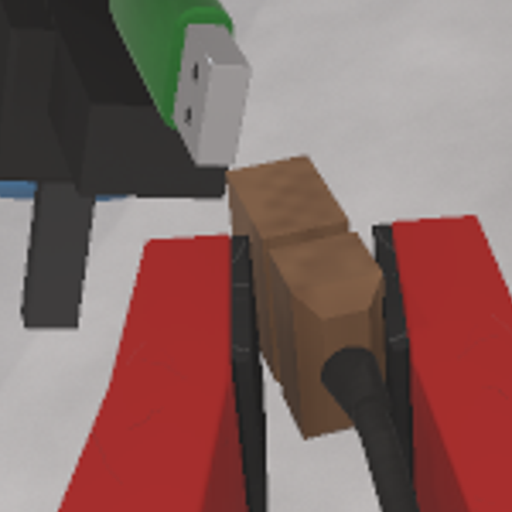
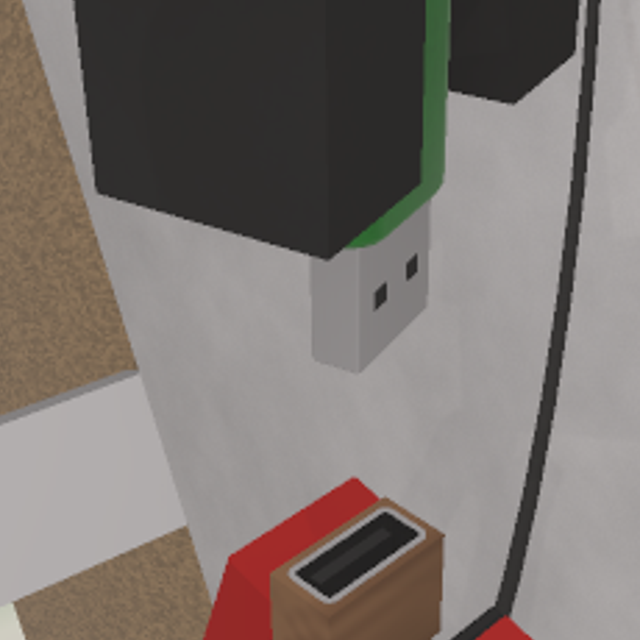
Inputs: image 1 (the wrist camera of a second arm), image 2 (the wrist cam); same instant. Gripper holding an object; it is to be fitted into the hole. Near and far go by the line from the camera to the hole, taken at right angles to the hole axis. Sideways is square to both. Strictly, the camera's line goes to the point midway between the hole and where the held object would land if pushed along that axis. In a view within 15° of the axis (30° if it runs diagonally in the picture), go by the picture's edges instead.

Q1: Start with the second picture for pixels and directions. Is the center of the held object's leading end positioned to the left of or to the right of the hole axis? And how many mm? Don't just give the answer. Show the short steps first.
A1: Tip at (371, 333), hole at (358, 553)
Gap along the axis ≈ 25.5 mm
Pushed straight in, it lands at (370, 561)
Its miss has a component of 12.0 px to the right
Scale that way ≈ 10.65 px/mm
Offset = 12.0 / 10.65 = 1.1 mm
Answer: Right, 1.1 mm
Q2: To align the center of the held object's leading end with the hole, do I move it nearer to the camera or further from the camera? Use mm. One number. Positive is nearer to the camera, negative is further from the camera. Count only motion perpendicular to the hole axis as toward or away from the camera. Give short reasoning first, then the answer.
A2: The second picture: tip at (371, 333), hole at (358, 553)
The first picture: tip at (223, 117), hole at (272, 233)
Let g be the gap along the axis, d the offset away from the second picture's camera, and s the offset to the right in the second picture
s ≈ 1.1 mm
In the second picture it looks 18.0 mm out along the axis: 0.74 g + 0.68 d = 18.0
In the first picture it looks 1.5 mm across the axis (right is positive): -0.91 d + 0.42 s = 1.5
Solving: g = 25.4 mm, d = -1.1 mm
Answer: -1.1
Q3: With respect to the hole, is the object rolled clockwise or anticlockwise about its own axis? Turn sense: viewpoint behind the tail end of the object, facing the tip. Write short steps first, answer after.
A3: Across its tip, its midline runs from (348, 326) to (395, 341)
Matched to the hole, that would run from (352, 323) to (391, 344)
So it's rolled about 15° anticlockwise
Answer: Anticlockwise
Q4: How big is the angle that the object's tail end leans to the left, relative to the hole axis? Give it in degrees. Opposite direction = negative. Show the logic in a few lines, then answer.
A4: Tip at (371, 333)
10 mm back along its center line: (372, 228)
If it were straight, that would be at (372, 228)
The difference has a component of 0.0 px to the left
At about 12.59 px/mm, that's 0.0 / 12.59 = 0.0 mm
Its tail end leans asin(0.0 / 10) = 0° that way
Answer: 0
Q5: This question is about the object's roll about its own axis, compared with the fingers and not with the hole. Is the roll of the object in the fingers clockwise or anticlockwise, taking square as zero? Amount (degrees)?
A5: 0°
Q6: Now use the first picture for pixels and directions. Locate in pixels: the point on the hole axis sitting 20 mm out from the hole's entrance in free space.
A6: (222, 141)
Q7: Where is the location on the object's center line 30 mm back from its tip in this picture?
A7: (164, 13)
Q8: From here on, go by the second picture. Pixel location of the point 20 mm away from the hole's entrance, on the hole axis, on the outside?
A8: (358, 379)
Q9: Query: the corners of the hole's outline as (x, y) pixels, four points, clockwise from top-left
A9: (293, 573), (385, 510), (421, 534), (329, 599)
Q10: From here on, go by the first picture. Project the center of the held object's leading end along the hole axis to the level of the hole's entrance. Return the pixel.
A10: (288, 229)
